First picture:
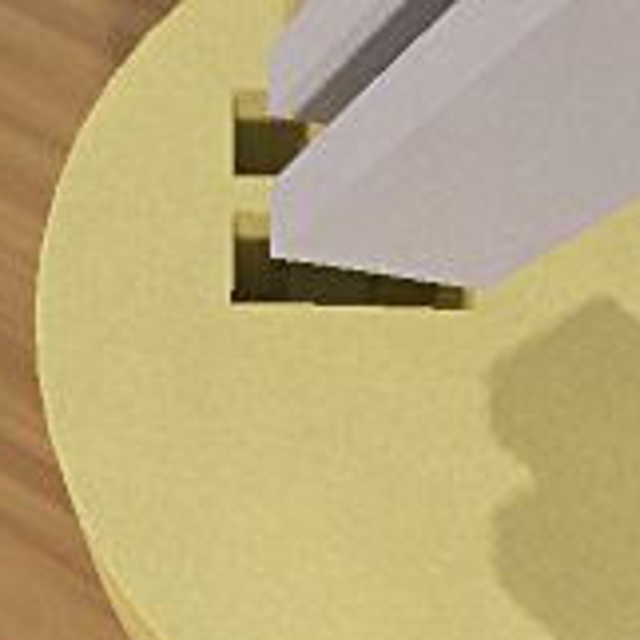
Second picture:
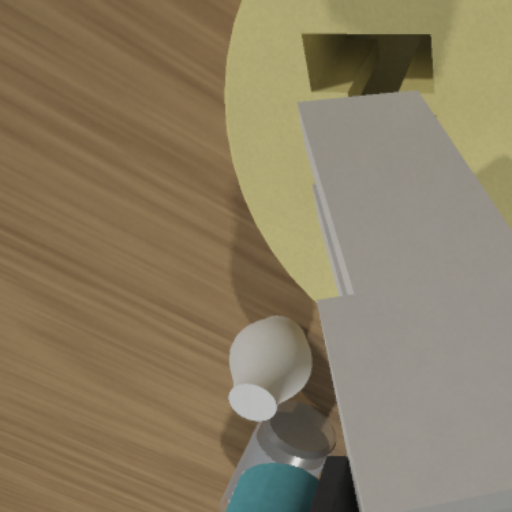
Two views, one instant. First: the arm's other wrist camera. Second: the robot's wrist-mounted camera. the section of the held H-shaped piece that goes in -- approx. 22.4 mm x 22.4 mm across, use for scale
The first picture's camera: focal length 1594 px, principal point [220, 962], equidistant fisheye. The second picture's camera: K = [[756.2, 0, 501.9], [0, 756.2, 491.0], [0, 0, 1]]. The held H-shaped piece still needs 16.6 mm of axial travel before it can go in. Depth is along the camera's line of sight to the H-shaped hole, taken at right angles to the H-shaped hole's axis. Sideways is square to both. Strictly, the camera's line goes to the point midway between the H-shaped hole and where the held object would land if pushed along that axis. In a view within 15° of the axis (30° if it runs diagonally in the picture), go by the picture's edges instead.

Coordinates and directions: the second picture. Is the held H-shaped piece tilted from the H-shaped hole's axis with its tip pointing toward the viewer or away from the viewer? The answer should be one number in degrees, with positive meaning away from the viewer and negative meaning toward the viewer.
10.7
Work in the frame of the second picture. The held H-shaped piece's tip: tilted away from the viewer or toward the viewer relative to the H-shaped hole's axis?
Away
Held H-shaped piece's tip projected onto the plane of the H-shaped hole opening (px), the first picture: [357, 232]
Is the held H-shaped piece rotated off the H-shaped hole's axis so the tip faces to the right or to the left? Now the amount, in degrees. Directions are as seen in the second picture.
Left, 15.7°
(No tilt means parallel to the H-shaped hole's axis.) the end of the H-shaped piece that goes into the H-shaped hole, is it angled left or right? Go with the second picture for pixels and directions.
left
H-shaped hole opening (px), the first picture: [352, 196]
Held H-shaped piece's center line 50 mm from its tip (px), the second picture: [417, 277]
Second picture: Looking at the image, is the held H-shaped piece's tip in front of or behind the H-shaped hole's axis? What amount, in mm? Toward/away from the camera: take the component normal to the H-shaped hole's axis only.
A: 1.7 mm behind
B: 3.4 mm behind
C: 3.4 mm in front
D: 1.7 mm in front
B
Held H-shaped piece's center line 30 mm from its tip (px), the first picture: [533, 38]
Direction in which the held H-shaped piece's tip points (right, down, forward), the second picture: [-0.28, -0.67, 0.69]
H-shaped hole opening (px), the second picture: [374, 103]
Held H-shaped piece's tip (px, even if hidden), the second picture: [365, 156]
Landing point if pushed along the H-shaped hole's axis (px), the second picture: [379, 125]
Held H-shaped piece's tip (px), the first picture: [374, 171]
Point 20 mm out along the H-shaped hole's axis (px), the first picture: [372, 117]
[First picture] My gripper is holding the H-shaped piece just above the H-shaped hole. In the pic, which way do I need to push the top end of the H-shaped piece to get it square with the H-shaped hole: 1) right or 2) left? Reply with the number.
2
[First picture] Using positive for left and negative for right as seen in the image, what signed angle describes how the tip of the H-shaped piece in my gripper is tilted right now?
18.1°
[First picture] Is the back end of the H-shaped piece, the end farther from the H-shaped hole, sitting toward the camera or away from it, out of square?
Away from it
